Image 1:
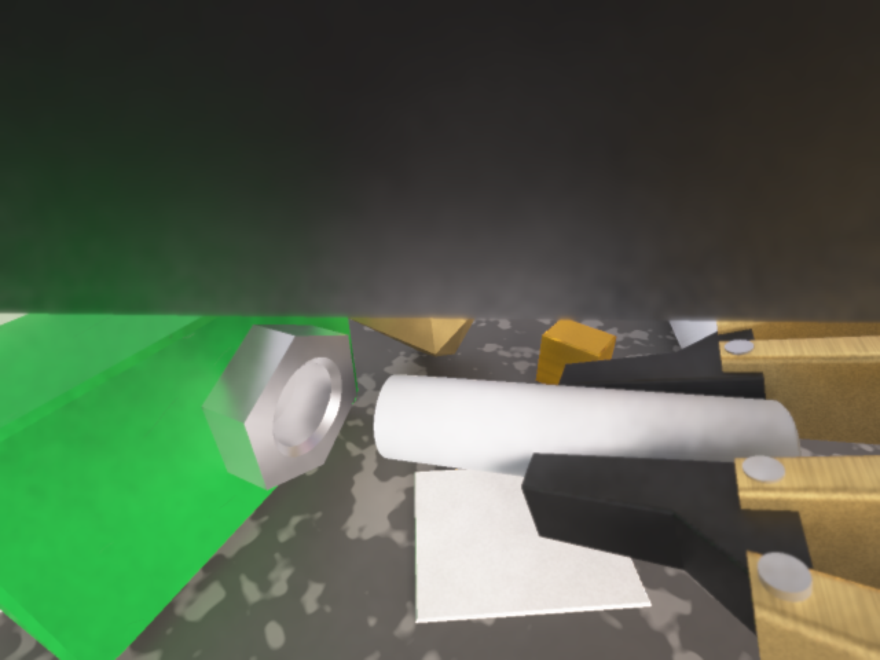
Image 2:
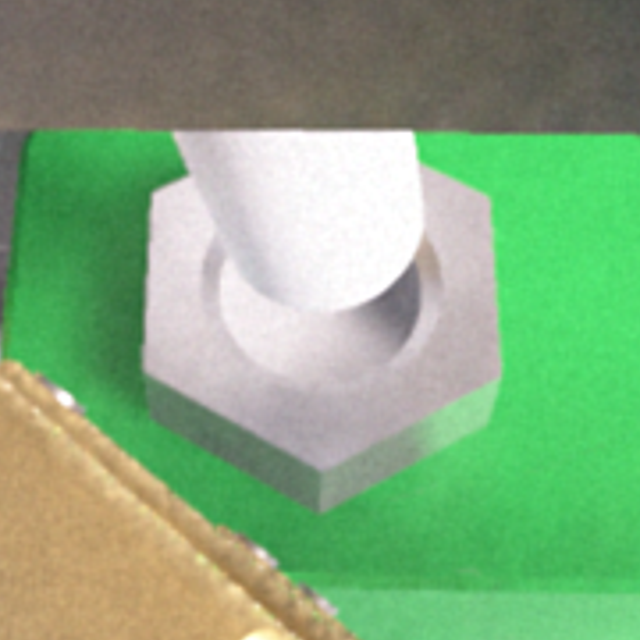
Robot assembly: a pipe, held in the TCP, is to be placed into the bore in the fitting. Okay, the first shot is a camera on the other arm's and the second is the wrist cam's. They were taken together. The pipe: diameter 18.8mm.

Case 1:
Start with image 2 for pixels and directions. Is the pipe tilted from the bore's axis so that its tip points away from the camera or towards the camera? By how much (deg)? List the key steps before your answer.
If it were straight, the pipe would be seen about 30° from end-on
It's seen about 22° from end-on
Its back end leans 30 - 22 = 8° towards the camera, so its tip points away from the camera
=> Away, 8°
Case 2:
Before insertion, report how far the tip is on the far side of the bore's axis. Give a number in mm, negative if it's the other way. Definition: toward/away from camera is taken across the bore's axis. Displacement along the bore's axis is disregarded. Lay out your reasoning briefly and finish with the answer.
Image 2: tip at (319, 215), bore at (321, 282)
Image 1: tip at (393, 415), bore at (310, 406)
Let g be the gap along the axis, d the offset away from image 2's camera, and s the offset to the right in image 2
s ≈ -0.6 mm
In image 2 it looks 6.1 mm out along the axis: 0.46 g + 0.89 d = 6.1
In image 1 it looks 17.9 mm out along the axis: 0.83 g + 0.41 d - 0.38 s = 17.9
Solving: g = 24.0 mm, d = -5.6 mm
=> -5.6
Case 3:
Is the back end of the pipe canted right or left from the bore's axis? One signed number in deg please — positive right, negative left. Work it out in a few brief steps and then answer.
Tip at (319, 215)
10 mm back along its center line: (308, 173)
If it were straight, that would be at (323, 159)
The difference has a component of 14.5 px left
At about 11.42 px/mm, that's 14.5 / 11.42 = 1.3 mm
Its back end leans asin(1.3 / 10) = 7° that way, so its tip points right
=> -7
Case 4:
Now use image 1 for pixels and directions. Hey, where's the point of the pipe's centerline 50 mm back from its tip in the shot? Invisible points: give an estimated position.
(631, 440)
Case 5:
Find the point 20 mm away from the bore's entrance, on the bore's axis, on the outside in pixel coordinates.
(378, 430)
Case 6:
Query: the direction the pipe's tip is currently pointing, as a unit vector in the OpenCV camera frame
[-0.95, -0.03, 0.32]
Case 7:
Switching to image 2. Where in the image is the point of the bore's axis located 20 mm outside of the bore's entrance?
(328, 186)
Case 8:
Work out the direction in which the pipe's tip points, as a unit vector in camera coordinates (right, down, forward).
[0.16, 0.39, 0.91]
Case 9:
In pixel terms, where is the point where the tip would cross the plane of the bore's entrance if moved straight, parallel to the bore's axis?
(312, 328)
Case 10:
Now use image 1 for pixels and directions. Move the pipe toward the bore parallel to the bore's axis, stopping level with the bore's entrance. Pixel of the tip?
(309, 387)
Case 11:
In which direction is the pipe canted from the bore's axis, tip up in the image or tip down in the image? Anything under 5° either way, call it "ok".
Down
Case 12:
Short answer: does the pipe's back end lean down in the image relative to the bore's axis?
No
